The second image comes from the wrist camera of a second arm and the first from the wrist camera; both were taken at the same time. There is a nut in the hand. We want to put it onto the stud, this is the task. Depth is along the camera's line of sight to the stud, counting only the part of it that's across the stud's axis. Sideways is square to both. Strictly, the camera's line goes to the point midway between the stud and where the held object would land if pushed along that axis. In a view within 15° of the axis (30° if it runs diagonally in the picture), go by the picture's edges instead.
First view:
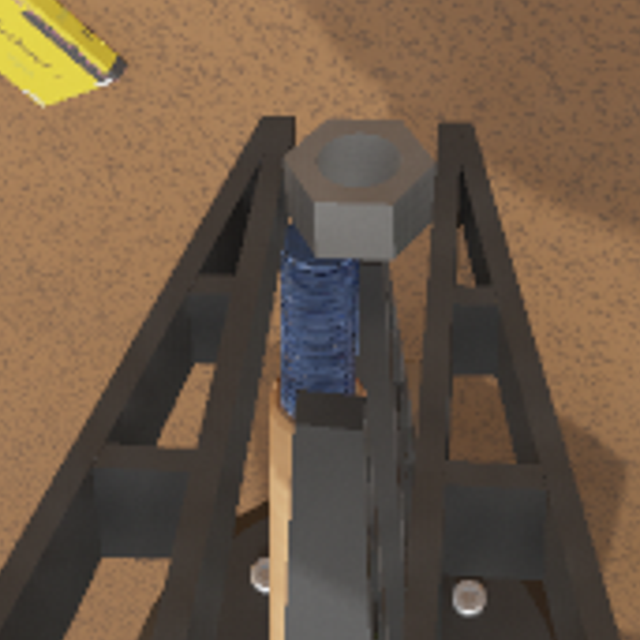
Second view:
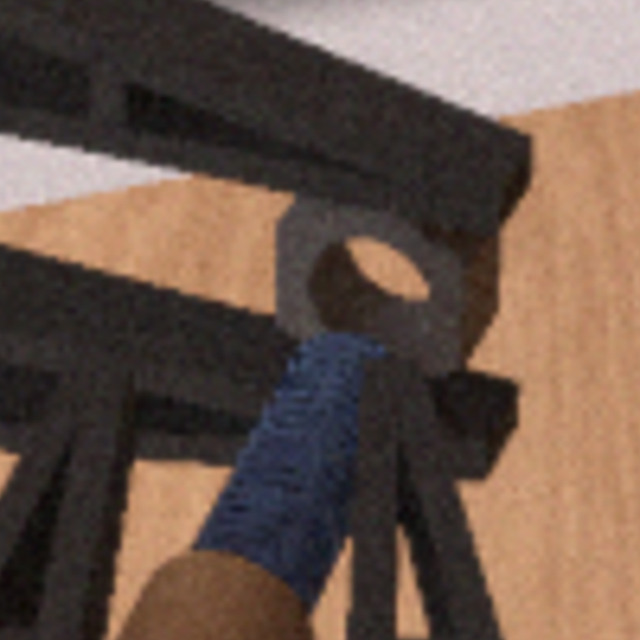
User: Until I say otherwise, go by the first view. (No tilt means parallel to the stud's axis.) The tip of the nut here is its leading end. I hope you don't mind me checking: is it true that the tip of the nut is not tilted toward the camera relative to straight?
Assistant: No
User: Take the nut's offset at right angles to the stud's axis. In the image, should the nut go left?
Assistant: Yes
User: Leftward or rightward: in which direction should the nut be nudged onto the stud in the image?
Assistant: Leftward
